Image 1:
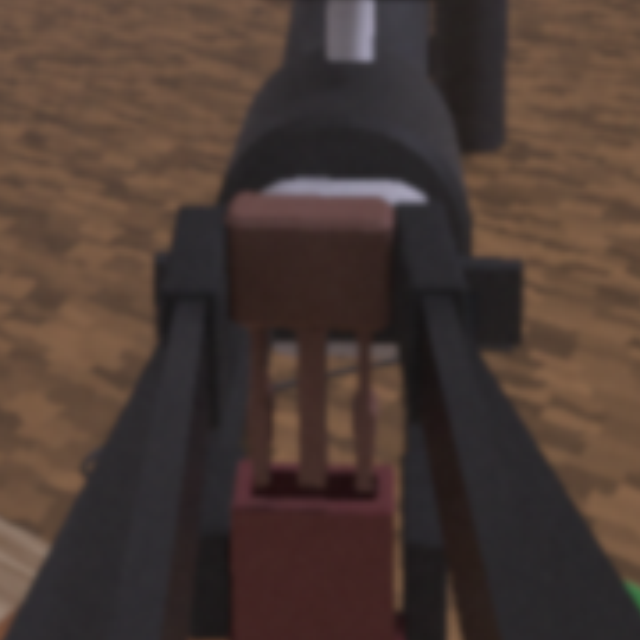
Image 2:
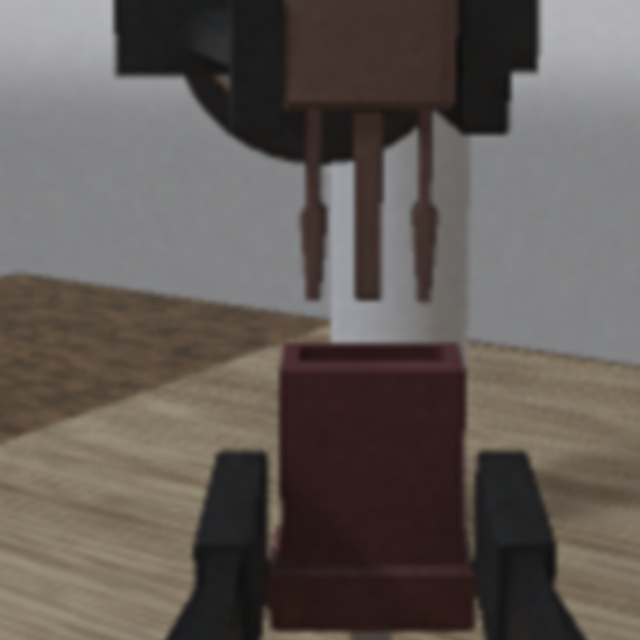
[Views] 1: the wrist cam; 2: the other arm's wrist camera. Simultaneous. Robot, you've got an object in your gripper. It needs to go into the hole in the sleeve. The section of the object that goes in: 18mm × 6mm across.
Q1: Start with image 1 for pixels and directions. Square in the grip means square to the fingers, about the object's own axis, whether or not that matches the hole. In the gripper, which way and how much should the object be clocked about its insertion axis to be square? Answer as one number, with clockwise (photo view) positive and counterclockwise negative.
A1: -6°
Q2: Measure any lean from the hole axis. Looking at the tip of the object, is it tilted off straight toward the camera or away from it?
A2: Away
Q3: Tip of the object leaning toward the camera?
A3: No
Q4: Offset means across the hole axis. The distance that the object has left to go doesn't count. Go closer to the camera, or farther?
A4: Farther.
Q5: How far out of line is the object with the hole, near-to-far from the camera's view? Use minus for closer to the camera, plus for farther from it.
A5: -5.9 mm
